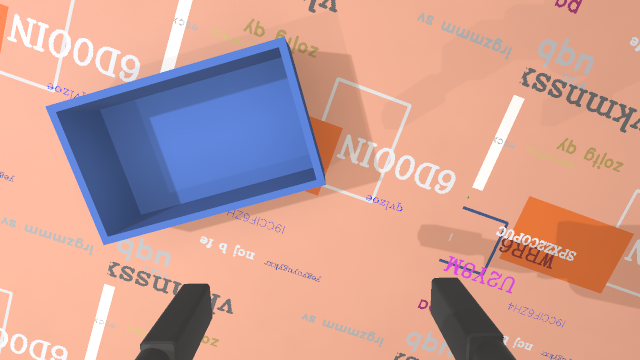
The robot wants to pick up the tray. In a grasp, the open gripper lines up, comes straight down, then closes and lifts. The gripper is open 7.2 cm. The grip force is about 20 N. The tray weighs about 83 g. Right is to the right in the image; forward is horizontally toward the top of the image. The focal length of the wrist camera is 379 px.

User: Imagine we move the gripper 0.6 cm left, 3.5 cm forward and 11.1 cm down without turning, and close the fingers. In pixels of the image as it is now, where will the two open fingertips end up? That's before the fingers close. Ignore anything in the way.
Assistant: (247, 150) and (368, 147)

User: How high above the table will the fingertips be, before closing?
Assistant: 1.5 cm

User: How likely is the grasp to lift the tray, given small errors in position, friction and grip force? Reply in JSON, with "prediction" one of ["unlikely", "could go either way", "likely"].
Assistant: {"prediction": "likely"}
